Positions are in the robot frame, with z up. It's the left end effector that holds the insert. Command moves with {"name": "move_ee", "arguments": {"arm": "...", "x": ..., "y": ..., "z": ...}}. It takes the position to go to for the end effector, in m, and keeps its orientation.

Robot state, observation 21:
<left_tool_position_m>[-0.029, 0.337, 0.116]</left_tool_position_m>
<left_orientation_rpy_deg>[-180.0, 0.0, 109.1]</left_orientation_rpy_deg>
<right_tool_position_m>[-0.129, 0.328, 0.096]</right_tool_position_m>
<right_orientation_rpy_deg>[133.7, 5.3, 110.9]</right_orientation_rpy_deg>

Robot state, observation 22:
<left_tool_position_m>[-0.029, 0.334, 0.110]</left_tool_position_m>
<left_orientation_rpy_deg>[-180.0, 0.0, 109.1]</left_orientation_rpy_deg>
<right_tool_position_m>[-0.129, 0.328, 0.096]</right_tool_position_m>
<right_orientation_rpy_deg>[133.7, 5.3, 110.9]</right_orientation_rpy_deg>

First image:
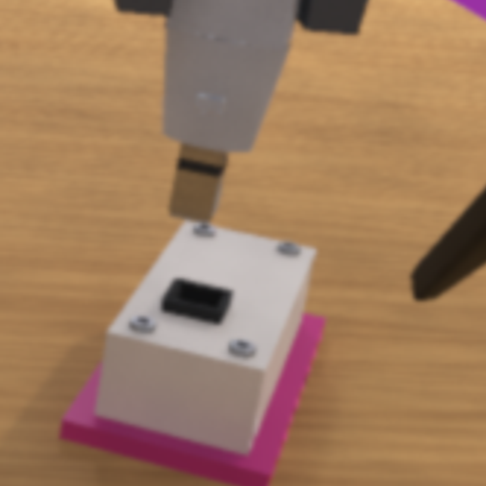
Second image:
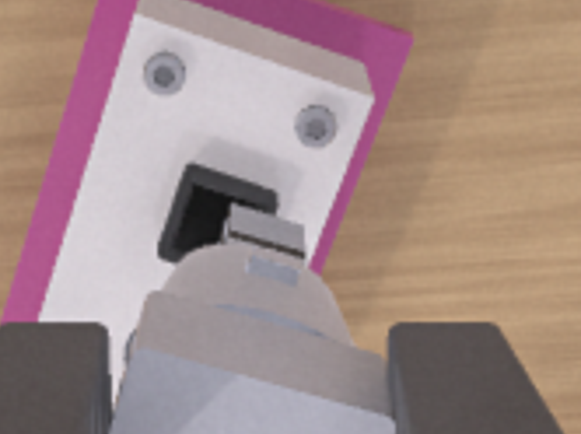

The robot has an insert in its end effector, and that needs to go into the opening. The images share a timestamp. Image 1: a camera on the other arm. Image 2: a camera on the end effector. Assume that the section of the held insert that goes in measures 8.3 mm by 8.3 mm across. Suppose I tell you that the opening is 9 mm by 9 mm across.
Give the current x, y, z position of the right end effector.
[-0.129, 0.328, 0.096]

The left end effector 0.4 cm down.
{"name": "move_ee", "arguments": {"arm": "left", "x": -0.029, "y": 0.334, "z": 0.106}}

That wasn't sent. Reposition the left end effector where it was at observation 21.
{"name": "move_ee", "arguments": {"arm": "left", "x": -0.029, "y": 0.337, "z": 0.116}}

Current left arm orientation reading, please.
[-180.0, 0.0, 109.1]
